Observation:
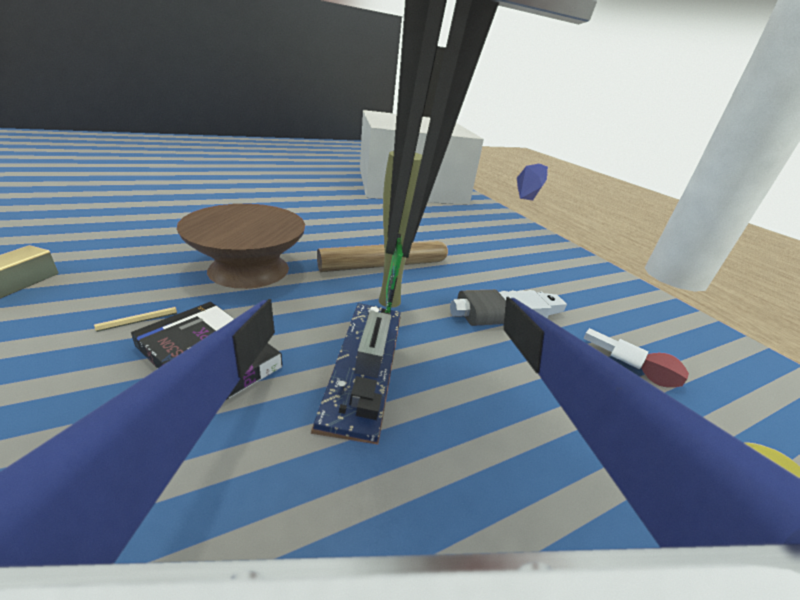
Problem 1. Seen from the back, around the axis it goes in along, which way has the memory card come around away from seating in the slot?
Counterclockwise
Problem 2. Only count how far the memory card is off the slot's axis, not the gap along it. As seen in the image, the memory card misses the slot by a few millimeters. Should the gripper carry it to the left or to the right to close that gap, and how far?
To the left, 2.7 mm
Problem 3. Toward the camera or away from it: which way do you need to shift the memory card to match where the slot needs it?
Toward
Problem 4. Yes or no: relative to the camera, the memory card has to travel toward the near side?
Yes
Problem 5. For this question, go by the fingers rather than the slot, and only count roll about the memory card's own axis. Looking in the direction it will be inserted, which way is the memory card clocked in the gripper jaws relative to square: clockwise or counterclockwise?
Counterclockwise
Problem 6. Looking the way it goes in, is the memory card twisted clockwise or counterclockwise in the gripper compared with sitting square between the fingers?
It's twisted counterclockwise in the gripper.
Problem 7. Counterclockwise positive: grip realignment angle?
-7°
